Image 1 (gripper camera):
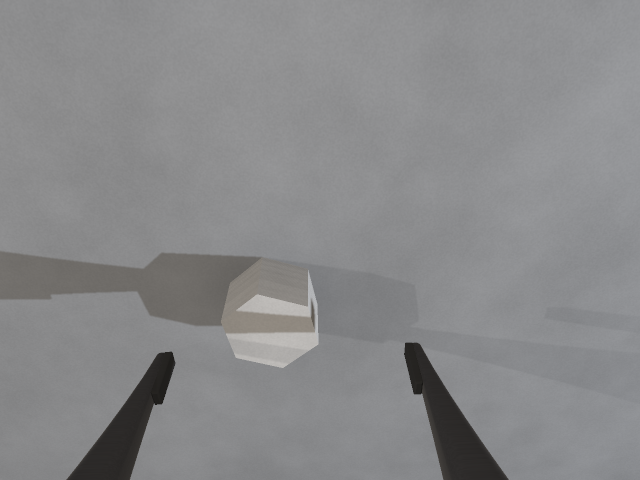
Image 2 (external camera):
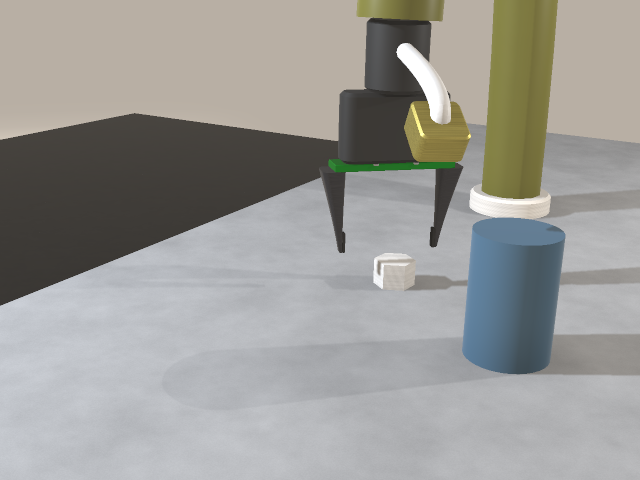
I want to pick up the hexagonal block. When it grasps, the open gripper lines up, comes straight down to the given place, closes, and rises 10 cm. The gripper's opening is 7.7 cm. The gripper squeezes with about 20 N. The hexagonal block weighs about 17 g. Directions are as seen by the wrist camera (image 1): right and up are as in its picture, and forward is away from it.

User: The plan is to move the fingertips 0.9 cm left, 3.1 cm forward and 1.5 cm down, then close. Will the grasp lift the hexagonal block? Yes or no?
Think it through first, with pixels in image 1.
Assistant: Open fingertips: [175, 374] and [367, 367]
Their height above the table: 1.3 cm
Way in: clear.
Between the pads: nothing. They close 0.8 cm to the side of it.
Answer: No
